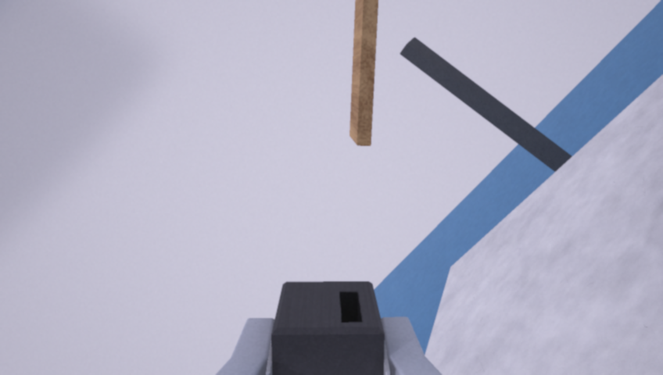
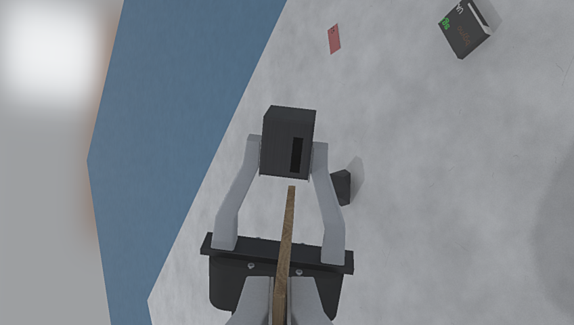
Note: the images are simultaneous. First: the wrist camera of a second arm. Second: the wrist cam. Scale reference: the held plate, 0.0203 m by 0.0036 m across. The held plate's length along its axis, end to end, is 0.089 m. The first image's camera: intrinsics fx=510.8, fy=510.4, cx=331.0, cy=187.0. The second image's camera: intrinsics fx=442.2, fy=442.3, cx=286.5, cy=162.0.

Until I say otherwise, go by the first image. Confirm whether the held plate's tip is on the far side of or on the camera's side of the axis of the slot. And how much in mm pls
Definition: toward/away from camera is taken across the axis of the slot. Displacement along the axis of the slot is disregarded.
Camera's side, 9 mm
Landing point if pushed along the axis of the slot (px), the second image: (297, 170)
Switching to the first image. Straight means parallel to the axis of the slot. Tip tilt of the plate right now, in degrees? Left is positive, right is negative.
+2.3°
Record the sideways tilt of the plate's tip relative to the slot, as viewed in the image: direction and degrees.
Left, 2.3°
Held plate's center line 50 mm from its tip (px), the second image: (285, 257)
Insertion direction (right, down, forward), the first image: [0.00, 0.98, 0.19]
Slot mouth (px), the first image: (350, 305)
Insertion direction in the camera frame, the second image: [0.09, -0.32, 0.94]
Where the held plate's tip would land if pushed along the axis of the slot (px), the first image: (358, 319)
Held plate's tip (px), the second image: (290, 203)
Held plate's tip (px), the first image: (359, 141)
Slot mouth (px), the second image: (296, 155)
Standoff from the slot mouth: 51 mm
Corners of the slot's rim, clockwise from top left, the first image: (339, 291), (357, 291), (362, 322), (341, 322)
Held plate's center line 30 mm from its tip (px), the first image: (364, 23)
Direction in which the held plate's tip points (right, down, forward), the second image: [0.06, -0.34, 0.94]
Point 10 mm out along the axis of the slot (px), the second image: (295, 160)
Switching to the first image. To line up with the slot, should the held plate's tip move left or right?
Left
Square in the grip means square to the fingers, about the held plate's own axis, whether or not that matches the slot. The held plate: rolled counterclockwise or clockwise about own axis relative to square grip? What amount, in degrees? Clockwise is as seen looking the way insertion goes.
Clockwise, 1.8°
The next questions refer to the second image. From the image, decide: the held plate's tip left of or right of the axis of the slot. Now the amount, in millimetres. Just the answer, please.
Right, 3 mm
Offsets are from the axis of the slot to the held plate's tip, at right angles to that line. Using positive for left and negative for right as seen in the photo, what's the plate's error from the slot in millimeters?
-3 mm
